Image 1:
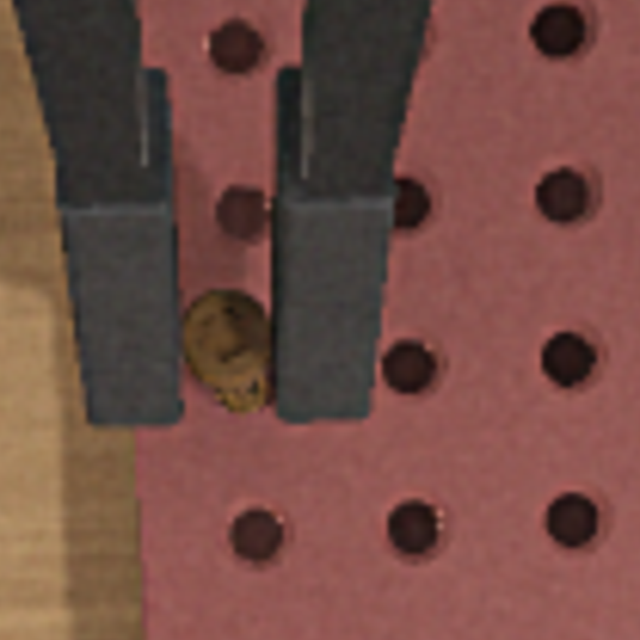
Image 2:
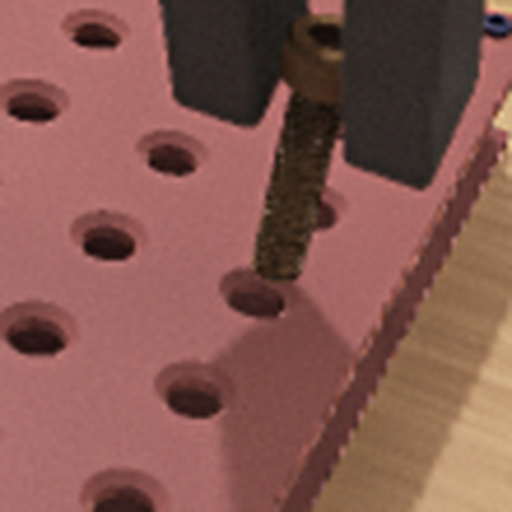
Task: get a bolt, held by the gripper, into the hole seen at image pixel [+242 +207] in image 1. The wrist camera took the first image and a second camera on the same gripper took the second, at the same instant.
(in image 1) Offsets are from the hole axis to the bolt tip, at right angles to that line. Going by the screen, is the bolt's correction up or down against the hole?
The correction is up on the screen.
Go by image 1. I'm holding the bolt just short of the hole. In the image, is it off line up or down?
down
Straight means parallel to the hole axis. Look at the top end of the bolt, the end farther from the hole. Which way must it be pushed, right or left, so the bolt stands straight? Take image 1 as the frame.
Right
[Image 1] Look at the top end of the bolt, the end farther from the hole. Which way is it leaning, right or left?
Left
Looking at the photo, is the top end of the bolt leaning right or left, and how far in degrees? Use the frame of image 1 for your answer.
Left, 2°
